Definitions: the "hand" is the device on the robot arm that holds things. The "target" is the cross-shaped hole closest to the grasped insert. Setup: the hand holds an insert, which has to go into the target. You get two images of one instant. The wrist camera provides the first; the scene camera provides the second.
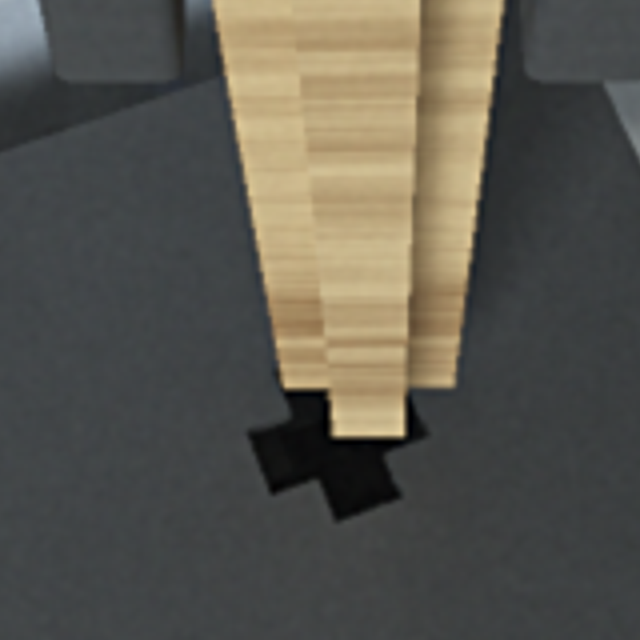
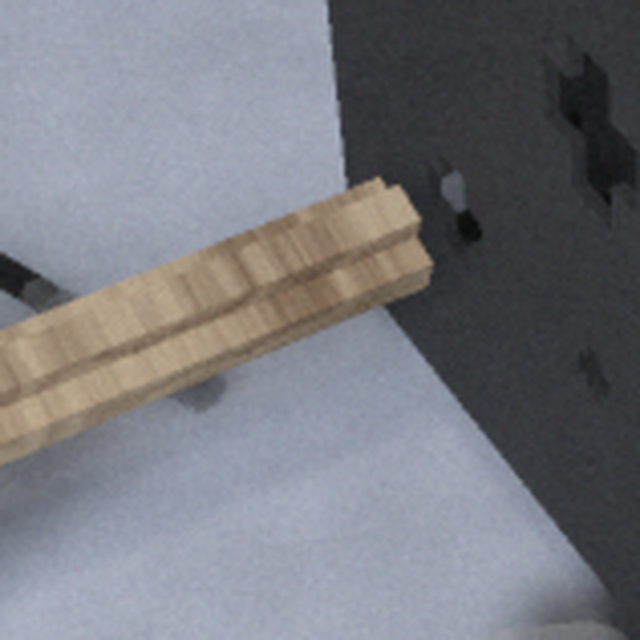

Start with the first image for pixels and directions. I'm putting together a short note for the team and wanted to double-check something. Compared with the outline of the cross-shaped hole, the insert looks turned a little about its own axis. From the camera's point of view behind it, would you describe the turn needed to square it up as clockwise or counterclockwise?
Counterclockwise
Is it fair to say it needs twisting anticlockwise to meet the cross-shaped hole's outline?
Yes
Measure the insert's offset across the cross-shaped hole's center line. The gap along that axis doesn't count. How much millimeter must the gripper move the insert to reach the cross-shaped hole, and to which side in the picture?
2.1 mm to the left
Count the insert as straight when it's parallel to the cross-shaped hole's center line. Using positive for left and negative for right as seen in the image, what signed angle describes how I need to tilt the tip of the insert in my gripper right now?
2°
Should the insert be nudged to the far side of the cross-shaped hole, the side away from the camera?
No
